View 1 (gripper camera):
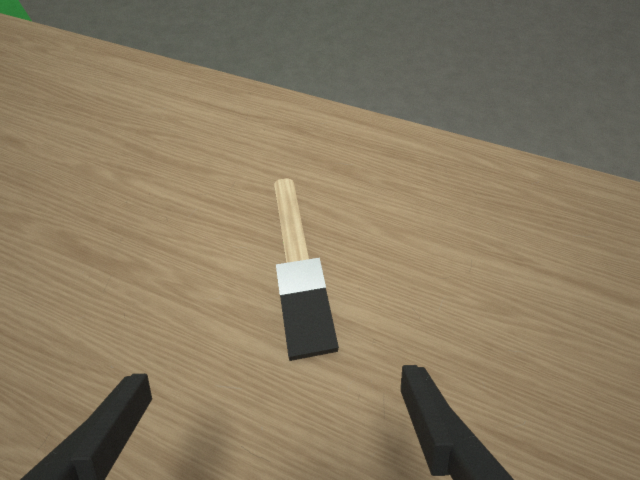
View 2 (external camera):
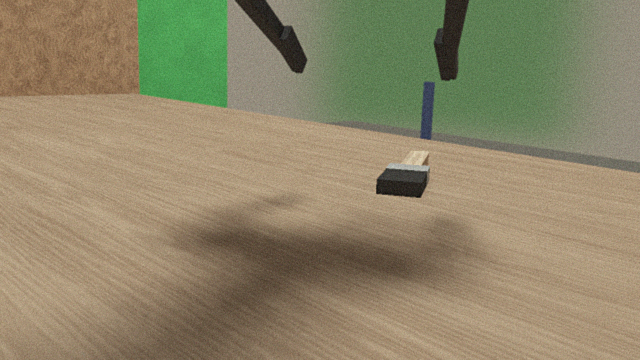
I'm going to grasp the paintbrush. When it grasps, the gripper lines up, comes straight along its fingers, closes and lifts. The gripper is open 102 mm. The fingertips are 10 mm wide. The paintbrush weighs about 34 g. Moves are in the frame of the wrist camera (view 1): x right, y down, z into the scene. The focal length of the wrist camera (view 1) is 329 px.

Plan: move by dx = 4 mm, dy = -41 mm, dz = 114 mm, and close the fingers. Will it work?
No
